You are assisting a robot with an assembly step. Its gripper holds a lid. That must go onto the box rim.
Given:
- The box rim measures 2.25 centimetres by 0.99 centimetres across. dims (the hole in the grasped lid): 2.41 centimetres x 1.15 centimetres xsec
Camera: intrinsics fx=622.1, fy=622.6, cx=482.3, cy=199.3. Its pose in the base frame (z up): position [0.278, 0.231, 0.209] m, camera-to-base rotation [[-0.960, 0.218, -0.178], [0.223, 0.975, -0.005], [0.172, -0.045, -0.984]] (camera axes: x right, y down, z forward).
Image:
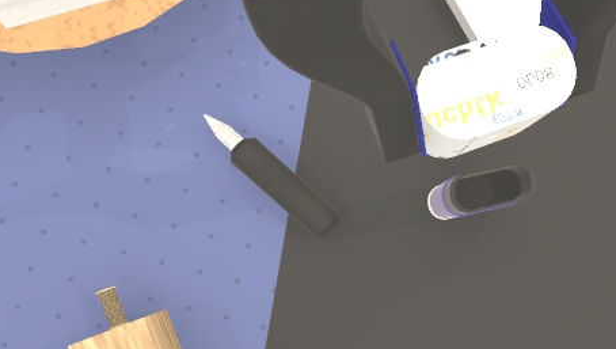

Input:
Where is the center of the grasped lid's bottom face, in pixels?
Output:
(471, 112)

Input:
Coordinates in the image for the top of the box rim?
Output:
(493, 187)

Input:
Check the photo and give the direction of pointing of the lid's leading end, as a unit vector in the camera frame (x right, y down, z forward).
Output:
[-0.17, 0.04, 0.98]

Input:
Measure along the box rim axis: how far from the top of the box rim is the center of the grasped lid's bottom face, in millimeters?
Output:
Can't tell exactly when looking along the axis: roughly 15 to 32 mm. A look from the side would help.

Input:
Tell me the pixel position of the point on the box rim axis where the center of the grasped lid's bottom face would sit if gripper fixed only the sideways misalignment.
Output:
(514, 180)

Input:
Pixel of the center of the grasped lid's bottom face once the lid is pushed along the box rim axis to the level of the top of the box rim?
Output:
(457, 129)

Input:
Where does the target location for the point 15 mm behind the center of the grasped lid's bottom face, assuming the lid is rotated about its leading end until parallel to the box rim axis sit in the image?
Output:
(484, 98)

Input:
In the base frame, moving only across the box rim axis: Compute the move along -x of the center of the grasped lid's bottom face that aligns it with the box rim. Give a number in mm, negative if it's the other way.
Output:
5.7

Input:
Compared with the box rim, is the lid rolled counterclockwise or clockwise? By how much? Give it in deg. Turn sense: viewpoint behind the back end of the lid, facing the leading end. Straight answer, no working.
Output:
counterclockwise, 8°

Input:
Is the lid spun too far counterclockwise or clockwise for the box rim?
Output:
Counterclockwise

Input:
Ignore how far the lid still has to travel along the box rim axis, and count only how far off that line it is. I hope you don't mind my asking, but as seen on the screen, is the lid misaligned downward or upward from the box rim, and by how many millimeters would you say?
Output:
Upward, 14.4 mm

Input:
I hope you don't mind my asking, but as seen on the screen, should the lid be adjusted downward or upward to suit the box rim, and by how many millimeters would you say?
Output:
Downward, 14.4 mm

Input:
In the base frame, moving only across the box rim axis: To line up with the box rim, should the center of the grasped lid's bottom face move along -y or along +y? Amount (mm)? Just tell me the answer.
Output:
+y, 16.1 mm

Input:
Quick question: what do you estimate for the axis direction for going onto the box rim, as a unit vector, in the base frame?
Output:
[0.00, 0.00, -1.00]

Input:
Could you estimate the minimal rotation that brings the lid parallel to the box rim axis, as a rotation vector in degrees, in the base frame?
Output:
[0, 0, 0]

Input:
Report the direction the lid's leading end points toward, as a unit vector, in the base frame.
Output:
[0.00, 0.00, -1.00]
